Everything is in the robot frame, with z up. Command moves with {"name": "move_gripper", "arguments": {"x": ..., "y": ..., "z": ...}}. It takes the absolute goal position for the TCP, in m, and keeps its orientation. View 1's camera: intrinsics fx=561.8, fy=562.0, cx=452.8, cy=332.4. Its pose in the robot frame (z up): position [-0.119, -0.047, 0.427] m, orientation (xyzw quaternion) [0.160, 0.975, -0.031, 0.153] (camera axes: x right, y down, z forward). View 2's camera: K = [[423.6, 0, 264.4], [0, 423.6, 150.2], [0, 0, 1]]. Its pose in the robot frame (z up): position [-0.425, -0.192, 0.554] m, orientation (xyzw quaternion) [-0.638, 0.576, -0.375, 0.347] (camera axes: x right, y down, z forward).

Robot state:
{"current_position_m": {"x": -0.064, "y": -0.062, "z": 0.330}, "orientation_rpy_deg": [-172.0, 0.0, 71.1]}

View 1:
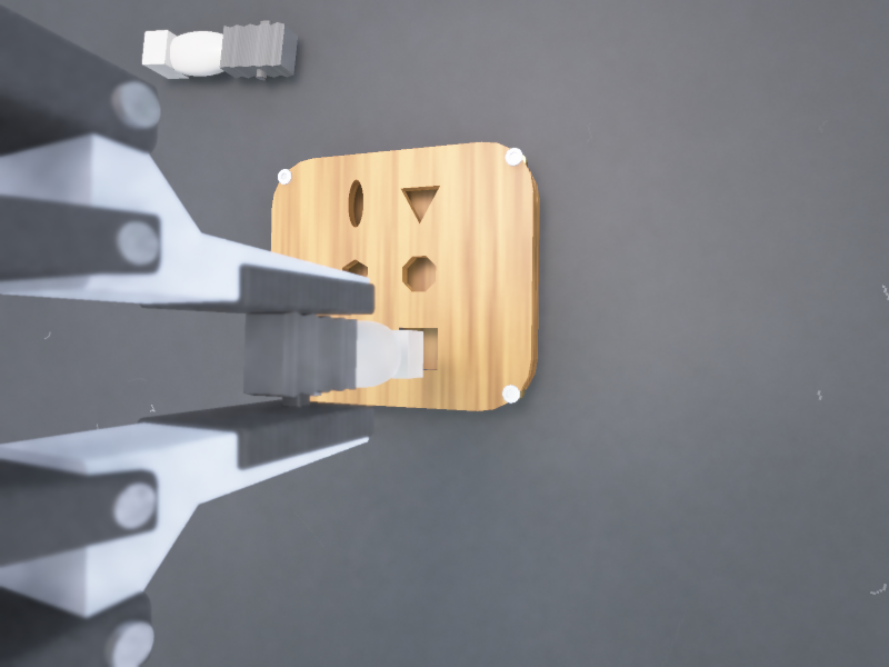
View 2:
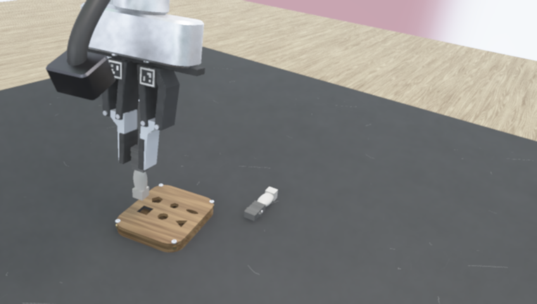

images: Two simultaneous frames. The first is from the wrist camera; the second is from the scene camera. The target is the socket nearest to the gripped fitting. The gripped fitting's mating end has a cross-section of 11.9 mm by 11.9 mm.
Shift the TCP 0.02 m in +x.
{"name": "move_gripper", "arguments": {"x": -0.044, "y": -0.062, "z": 0.330}}
